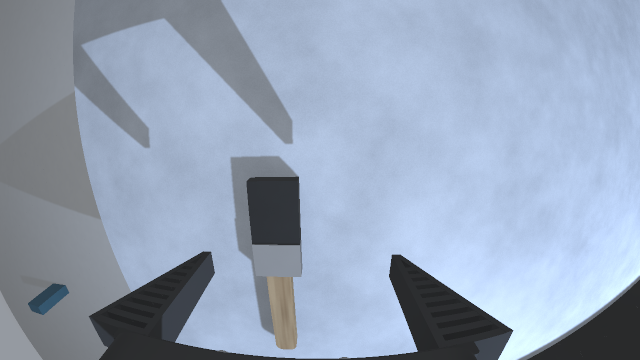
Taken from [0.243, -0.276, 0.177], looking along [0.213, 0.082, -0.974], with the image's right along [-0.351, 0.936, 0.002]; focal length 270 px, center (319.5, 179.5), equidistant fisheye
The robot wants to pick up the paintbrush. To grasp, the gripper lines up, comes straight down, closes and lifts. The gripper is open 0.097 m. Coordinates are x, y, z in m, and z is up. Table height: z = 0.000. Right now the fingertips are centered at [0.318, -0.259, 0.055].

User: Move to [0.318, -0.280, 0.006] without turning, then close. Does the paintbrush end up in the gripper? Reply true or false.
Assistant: true

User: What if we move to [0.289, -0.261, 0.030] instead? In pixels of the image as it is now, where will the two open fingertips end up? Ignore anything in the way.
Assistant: [234, 202] and [398, 203]

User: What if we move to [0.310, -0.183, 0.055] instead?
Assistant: [346, 295] and [492, 280]

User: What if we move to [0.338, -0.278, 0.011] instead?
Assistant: [205, 245] and [339, 250]

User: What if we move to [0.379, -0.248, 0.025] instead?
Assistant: [227, 309] and [356, 314]
